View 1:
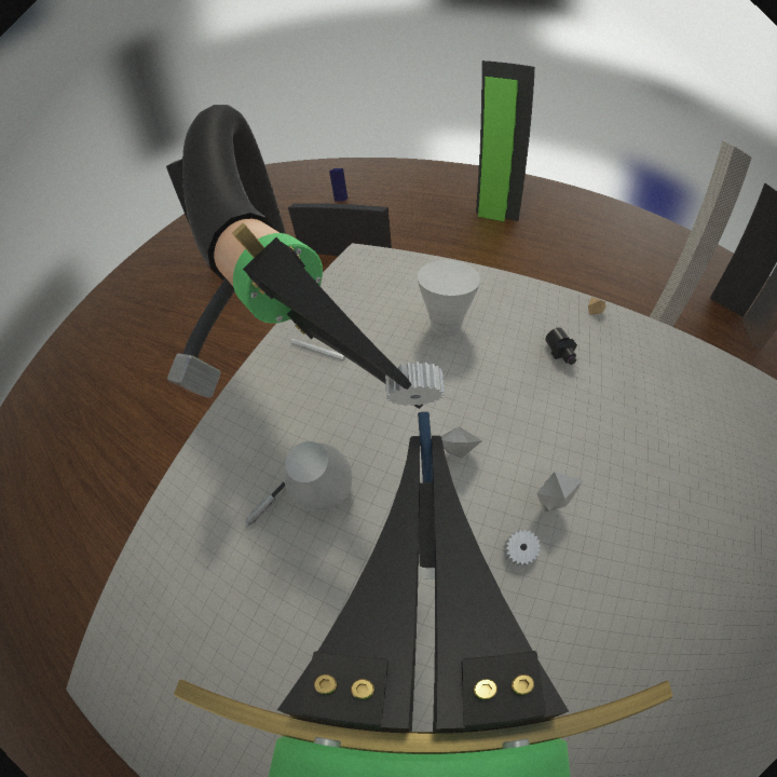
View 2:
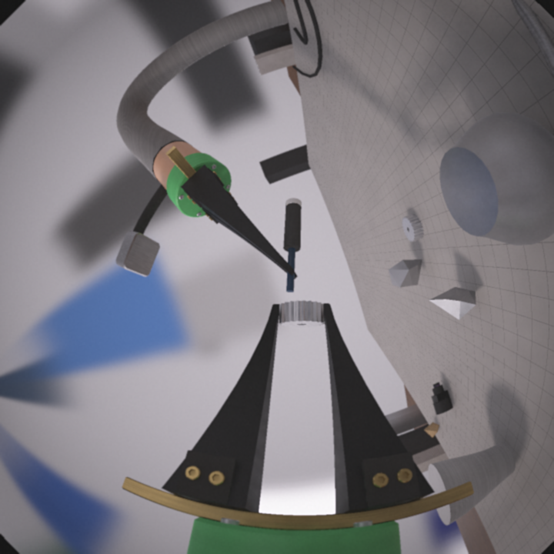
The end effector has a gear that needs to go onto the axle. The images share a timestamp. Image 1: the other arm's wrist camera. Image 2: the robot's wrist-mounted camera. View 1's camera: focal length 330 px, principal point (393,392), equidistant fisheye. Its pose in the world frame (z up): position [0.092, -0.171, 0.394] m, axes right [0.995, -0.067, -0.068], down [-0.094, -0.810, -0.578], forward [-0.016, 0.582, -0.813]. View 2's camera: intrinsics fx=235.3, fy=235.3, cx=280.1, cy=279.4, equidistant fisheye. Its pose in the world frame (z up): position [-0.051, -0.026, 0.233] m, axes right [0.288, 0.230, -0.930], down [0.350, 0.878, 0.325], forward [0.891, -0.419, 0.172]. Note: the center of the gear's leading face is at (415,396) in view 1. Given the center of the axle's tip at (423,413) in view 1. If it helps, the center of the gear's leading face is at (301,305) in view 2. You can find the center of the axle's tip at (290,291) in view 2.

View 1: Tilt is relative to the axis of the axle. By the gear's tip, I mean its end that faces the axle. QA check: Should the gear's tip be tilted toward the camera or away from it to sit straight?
The tip should be tilted 2.3° away from the camera.

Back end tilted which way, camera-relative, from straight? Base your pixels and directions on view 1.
Away from the camera.

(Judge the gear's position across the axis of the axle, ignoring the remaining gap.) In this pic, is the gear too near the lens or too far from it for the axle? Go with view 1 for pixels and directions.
Too far
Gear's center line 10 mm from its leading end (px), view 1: (414,379)
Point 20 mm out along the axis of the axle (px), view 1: (420,374)
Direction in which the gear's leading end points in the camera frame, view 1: [0.05, 0.94, -0.34]
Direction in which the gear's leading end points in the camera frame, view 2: [0.02, -0.95, 0.32]
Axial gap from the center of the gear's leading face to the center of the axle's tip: 11 mm
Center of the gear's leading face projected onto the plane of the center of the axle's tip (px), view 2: (302,289)
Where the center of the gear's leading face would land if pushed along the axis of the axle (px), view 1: (417,417)
